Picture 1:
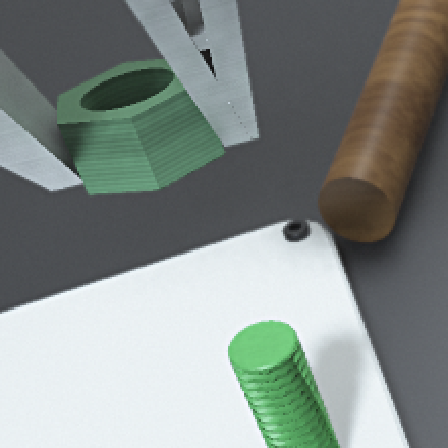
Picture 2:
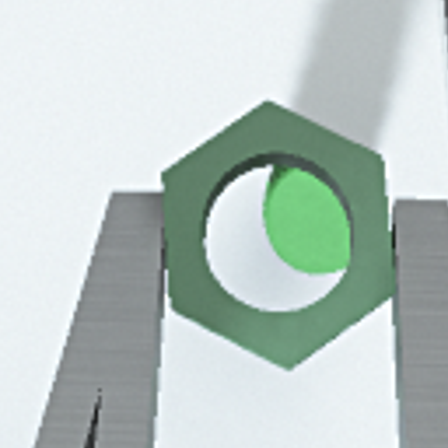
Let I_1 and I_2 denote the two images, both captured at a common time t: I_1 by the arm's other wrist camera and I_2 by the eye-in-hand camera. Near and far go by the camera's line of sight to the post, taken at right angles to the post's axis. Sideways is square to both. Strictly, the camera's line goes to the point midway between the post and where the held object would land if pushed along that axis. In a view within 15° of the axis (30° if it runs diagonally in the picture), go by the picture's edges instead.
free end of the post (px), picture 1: x=261, y=343
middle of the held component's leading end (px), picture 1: x=155, y=160
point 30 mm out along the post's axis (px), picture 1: x=182, y=150
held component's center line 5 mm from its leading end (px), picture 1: x=139, y=119
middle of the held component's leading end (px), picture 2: x=278, y=240
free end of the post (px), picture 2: x=319, y=217
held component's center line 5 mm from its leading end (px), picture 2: x=277, y=235
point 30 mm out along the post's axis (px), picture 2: x=325, y=254
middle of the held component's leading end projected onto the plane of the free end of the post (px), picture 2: x=278, y=207
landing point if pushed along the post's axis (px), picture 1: x=235, y=346
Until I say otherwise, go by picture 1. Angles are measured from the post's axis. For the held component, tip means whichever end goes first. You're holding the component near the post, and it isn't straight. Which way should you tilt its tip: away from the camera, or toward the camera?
away
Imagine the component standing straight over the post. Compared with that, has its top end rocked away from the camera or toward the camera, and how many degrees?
Away from the camera, 10 degrees.
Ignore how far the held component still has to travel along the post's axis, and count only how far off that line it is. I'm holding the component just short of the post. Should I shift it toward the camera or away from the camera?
I should shift it toward the camera.
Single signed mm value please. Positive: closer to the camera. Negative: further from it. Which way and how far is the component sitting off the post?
-1.4
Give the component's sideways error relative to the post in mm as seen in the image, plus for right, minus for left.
-3.3 mm
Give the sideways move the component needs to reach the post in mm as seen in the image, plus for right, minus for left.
+3.3 mm
